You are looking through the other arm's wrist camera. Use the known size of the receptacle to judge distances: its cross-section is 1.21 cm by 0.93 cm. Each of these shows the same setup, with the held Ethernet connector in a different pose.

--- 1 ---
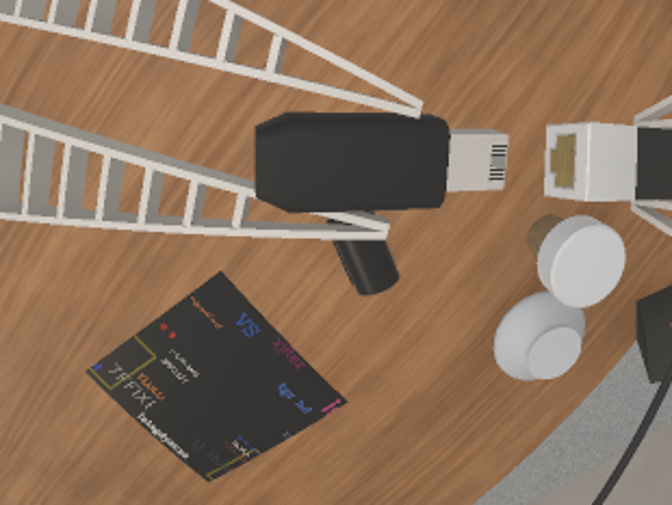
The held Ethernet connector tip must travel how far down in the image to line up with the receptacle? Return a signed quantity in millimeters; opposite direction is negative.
0.0
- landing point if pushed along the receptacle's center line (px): [568, 161]

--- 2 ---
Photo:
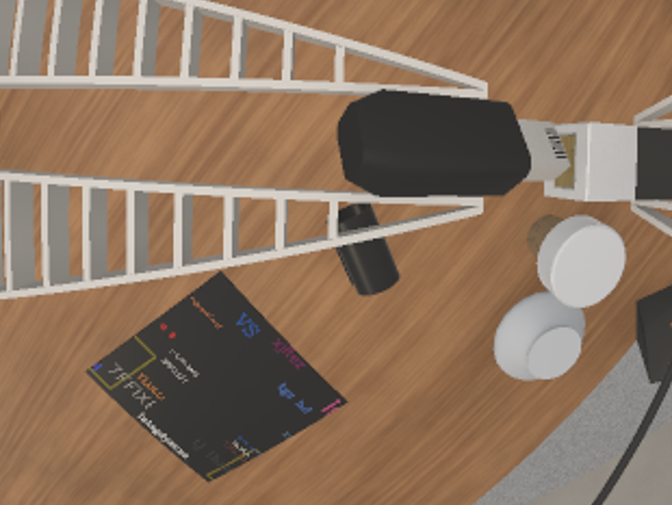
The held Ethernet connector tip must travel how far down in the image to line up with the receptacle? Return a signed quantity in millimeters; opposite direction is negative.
2.1
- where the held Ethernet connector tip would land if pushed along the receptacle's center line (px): [565, 151]

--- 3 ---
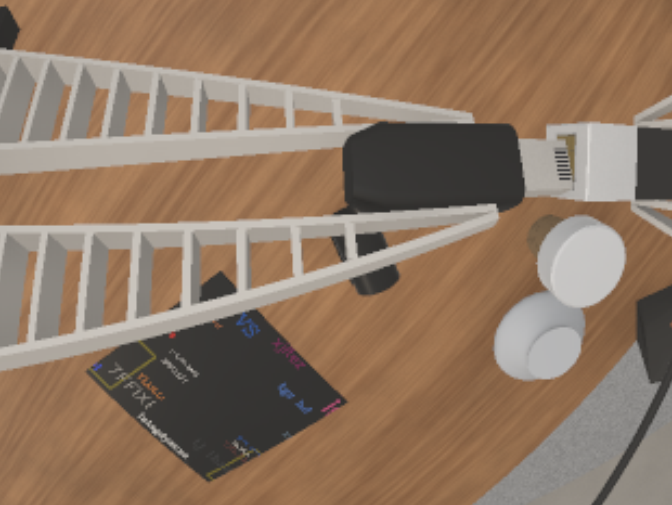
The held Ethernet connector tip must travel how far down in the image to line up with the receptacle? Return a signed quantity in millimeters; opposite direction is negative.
-1.6
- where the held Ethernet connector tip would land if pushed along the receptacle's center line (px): [564, 167]

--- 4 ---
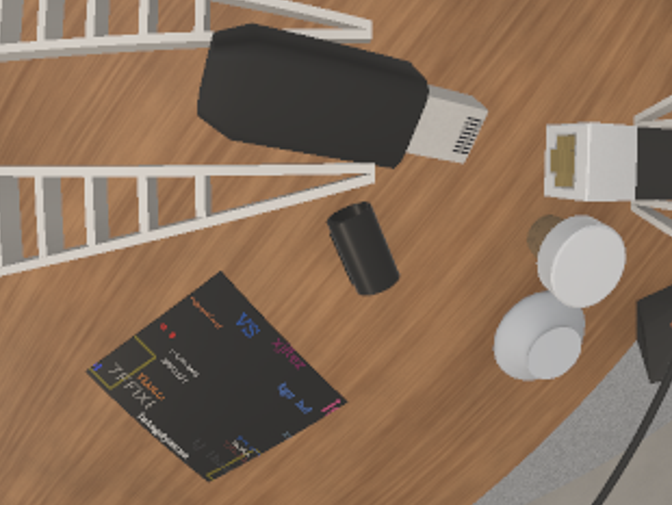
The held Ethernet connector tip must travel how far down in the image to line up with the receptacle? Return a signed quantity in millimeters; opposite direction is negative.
5.6
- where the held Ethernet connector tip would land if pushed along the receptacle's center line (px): [586, 137]
